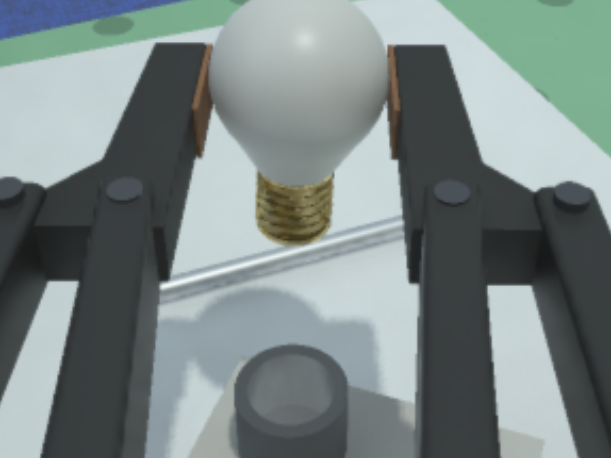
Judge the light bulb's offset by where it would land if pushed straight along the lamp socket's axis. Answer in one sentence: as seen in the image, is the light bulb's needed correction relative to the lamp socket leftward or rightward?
Its needed correction is leftward.
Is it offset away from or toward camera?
Away
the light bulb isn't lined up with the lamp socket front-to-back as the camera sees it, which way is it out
back, away from the camera
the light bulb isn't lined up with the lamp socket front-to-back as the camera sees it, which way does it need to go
forward, toward the camera
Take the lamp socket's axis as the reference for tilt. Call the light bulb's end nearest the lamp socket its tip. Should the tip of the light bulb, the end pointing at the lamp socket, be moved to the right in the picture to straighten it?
Yes
